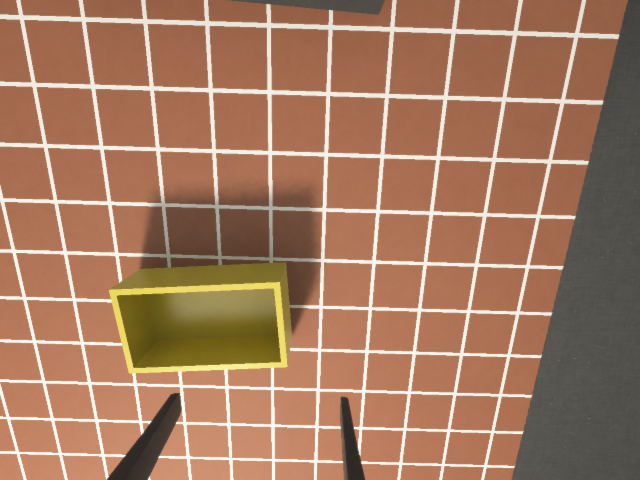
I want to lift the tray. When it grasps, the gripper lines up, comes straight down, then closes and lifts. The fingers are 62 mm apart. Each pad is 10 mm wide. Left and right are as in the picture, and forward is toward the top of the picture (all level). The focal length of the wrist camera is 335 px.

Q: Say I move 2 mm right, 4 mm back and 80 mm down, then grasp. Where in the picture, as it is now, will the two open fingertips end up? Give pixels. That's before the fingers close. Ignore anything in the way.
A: (236, 311) and (336, 313)

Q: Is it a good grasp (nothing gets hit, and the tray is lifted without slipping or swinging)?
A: No
